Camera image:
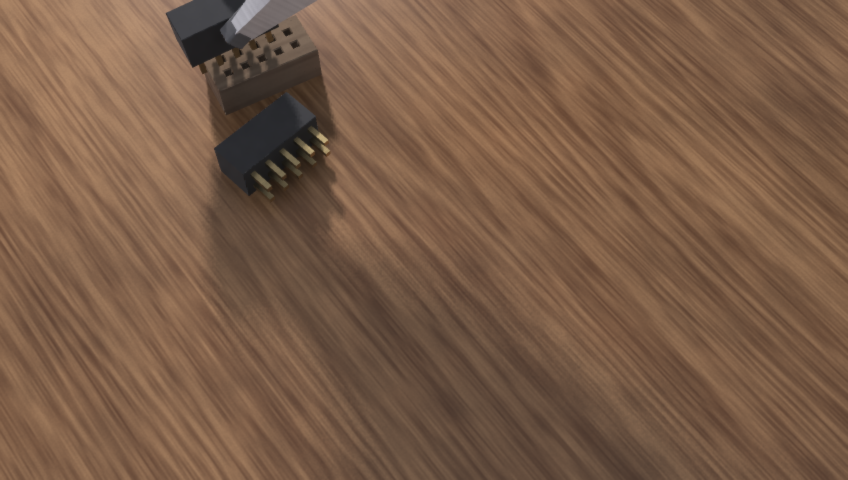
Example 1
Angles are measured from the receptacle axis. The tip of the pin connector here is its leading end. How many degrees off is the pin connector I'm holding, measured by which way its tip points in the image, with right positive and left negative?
3°
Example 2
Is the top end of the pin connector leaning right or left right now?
Left
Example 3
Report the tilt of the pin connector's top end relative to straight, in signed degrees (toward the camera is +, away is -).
+2°
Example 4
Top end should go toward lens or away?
away
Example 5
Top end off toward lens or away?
toward
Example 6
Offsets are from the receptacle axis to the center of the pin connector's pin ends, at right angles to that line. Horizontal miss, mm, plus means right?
-10.2 mm
